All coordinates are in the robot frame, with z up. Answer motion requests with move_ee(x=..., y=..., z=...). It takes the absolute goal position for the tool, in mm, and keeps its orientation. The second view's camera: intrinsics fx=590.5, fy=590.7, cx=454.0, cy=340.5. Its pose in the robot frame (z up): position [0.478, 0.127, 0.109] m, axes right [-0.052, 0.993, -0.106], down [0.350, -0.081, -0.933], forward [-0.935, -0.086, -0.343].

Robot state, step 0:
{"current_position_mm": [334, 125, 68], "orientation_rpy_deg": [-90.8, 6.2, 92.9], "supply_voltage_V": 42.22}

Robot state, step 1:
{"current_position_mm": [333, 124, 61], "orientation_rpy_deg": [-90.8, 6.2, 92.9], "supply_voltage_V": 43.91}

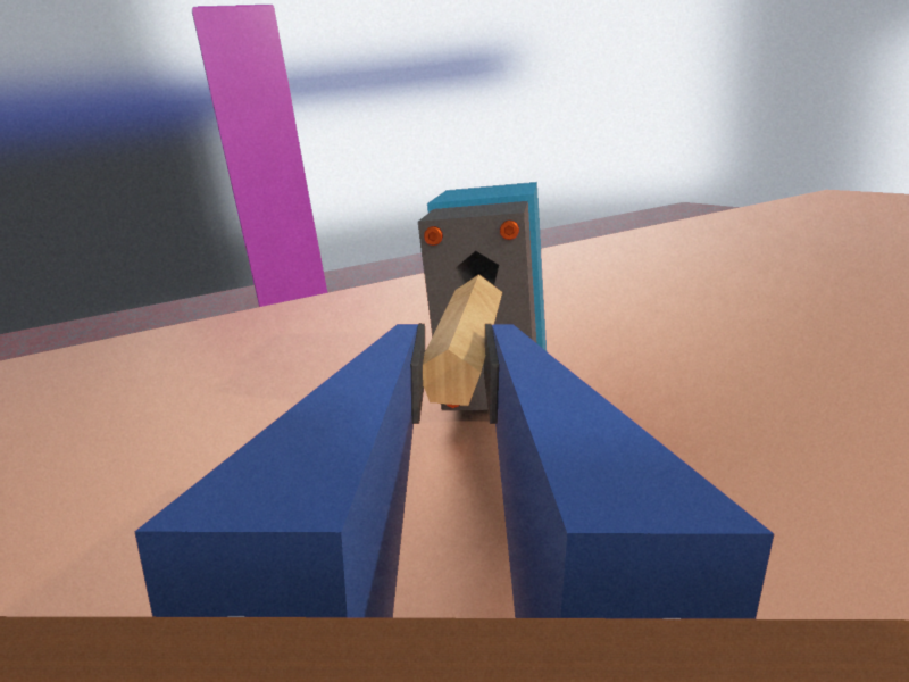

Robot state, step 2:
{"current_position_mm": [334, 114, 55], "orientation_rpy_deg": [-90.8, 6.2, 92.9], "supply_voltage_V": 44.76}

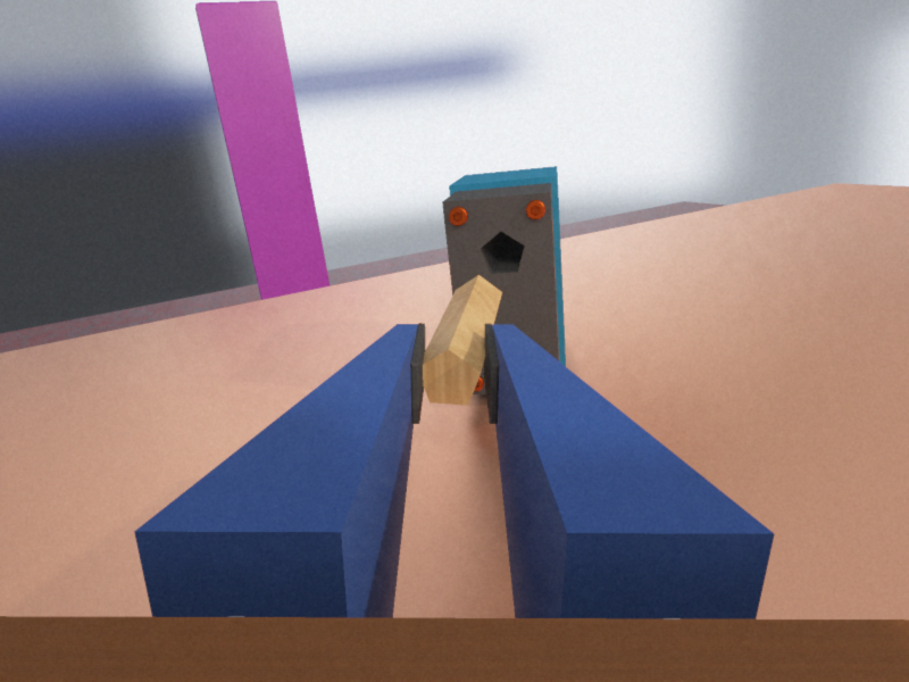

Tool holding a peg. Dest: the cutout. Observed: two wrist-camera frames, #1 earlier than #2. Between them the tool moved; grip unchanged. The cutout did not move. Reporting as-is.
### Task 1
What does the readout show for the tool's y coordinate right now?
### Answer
114
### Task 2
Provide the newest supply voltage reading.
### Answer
44.76 V
